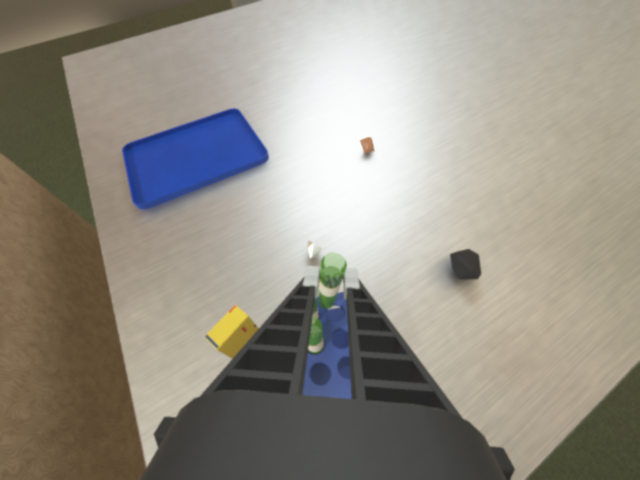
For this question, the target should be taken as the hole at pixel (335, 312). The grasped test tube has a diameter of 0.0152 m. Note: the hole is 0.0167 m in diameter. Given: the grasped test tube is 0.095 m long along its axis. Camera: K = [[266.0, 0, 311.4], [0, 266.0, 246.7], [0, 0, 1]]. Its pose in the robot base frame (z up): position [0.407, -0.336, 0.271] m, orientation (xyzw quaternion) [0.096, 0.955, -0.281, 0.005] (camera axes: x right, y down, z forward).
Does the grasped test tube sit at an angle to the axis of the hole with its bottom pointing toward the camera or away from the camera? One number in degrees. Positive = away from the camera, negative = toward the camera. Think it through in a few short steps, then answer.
If it were straight, the grasped test tube would be seen about 21° from end-on
It's seen about 13° from end-on
Its top leans 21 - 13 = 8° toward the camera, so its bottom points away from the camera
So: 8
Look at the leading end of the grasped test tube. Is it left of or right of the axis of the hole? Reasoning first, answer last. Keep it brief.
Bottom at (326, 300), hole at (335, 312)
Gap along the axis ≈ 9.5 mm
Pushed straight in, it lands at (326, 304)
Its miss has a component of 8.7 px left
Scale that way ≈ 1.08 px/mm
Offset = 8.7 / 1.08 = 8.1 mm
So: left
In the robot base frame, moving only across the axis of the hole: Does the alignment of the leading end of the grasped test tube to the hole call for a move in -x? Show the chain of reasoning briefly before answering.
Move right ≈ 8.1 mm, along [-0.98, 0.21, 0.00]
Move away from the camera ≈ -7.9 mm, along [-0.21, -0.98, 0.00]
x: 8.1 × -0.98 + -7.9 × -0.21 = -6.3 mm
So: yes
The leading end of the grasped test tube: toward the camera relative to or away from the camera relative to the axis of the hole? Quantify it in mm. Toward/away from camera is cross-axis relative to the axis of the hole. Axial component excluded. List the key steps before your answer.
Bottom at (326, 300), hole at (335, 312)
Gap along the axis ≈ 9.5 mm
Pushed straight in, it lands at (326, 304)
Its miss has a component of 8.2 px away from the camera
Scale that way ≈ 1.04 px/mm
Offset = 8.2 / 1.04 = 7.9 mm
So: away, 7.9 mm
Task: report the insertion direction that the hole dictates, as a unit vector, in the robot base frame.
[0.00, 0.00, -1.00]
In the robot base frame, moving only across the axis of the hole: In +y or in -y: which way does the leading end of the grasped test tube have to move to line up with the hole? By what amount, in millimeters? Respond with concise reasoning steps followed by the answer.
Move right ≈ 8.1 mm, along [-0.98, 0.21, 0.00]
Move away from the camera ≈ -7.9 mm, along [-0.21, -0.98, 0.00]
y: 8.1 × 0.21 + -7.9 × -0.98 = 9.4 mm
So: +y, 9.4 mm
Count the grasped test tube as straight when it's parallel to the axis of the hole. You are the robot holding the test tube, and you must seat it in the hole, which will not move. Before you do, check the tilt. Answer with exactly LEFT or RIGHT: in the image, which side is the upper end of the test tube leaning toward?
RIGHT
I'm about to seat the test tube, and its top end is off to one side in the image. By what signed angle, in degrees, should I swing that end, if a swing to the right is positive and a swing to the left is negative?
-4°
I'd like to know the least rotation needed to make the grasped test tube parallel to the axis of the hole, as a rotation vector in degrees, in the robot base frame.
[9, 2, 0]
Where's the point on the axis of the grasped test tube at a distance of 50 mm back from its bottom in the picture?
(329, 285)
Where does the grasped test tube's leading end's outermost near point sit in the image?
(326, 308)
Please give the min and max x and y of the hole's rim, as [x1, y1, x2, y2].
[326, 304, 344, 321]
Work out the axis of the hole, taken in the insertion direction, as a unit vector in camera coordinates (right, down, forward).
[0.06, 0.54, 0.84]
